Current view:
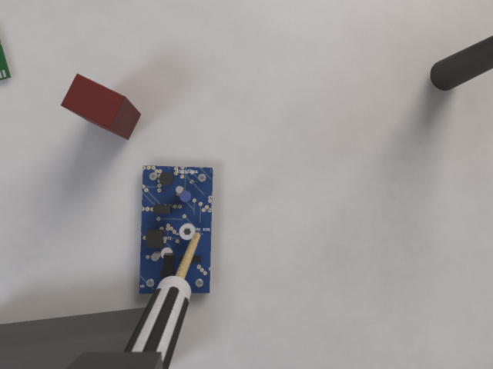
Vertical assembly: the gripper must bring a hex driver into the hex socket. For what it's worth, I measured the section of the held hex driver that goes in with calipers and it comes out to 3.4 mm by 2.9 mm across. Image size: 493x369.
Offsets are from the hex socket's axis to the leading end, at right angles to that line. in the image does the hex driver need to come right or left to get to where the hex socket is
left
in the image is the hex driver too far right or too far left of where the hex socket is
too far right
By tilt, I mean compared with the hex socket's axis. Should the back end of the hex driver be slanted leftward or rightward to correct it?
It should be slanted rightward.
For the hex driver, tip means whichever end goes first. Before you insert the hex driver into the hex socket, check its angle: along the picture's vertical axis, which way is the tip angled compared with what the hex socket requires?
Up
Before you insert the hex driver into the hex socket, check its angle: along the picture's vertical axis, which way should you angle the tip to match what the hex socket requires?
Down
